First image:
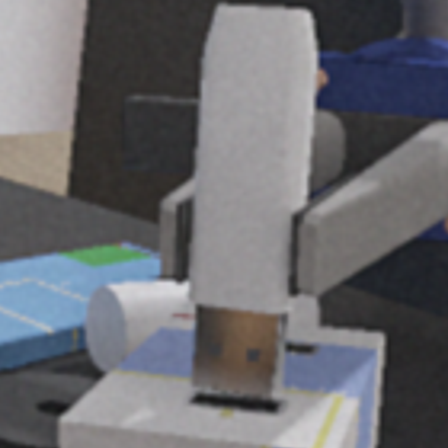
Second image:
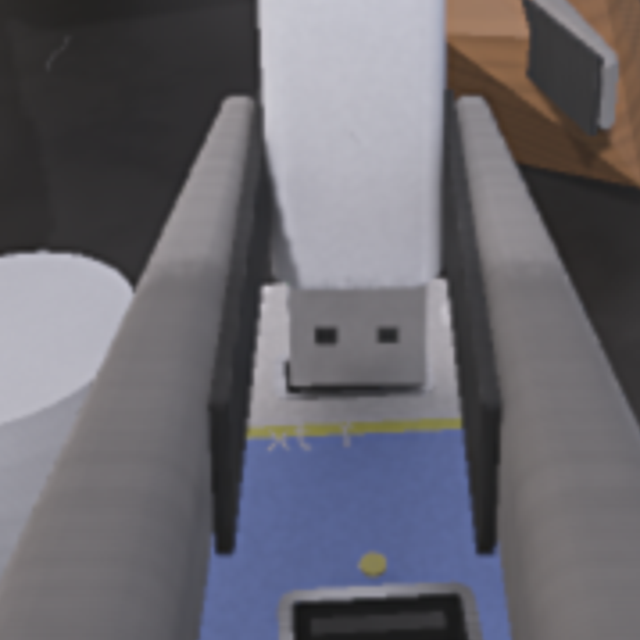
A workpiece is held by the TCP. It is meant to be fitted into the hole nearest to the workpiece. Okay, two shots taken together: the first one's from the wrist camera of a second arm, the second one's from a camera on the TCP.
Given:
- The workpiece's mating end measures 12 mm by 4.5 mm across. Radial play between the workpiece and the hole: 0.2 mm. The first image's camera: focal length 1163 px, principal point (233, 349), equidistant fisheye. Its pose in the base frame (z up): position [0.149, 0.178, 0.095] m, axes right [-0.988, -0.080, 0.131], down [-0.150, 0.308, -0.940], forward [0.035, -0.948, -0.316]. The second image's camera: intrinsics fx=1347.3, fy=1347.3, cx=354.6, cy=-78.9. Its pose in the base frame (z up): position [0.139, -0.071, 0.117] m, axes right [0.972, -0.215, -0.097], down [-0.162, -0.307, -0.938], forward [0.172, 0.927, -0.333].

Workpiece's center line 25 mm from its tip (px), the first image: (249, 208)
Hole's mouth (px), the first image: (235, 402)
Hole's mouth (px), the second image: (353, 372)
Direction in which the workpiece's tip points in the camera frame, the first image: [-0.07, 0.97, 0.23]
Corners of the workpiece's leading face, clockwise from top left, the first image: (189, 386), (199, 379), (282, 391), (273, 399)
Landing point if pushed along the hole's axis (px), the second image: (357, 382)
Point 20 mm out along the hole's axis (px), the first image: (241, 260)
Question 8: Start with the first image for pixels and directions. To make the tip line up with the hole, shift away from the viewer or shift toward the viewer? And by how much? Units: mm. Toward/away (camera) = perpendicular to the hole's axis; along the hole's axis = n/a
1.4 mm toward
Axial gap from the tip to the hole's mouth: 1.4 mm
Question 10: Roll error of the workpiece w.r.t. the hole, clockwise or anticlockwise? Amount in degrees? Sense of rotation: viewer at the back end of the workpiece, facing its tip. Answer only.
4 deg clockwise
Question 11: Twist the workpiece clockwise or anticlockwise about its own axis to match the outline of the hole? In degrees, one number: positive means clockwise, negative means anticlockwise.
-4
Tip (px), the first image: (235, 389)
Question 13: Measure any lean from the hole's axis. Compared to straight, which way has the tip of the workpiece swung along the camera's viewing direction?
Toward the camera
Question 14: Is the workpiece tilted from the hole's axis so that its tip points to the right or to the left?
Left
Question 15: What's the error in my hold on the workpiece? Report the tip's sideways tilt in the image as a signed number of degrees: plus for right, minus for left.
-2°
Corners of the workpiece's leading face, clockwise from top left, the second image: (291, 351), (424, 350), (426, 386), (289, 387)
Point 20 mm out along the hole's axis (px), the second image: (353, 177)
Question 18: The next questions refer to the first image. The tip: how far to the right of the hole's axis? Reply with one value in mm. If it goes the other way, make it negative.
0.0
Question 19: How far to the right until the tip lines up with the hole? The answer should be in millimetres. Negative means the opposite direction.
0.0
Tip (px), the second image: (357, 368)
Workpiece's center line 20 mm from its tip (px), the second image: (355, 180)
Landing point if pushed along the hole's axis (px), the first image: (235, 399)
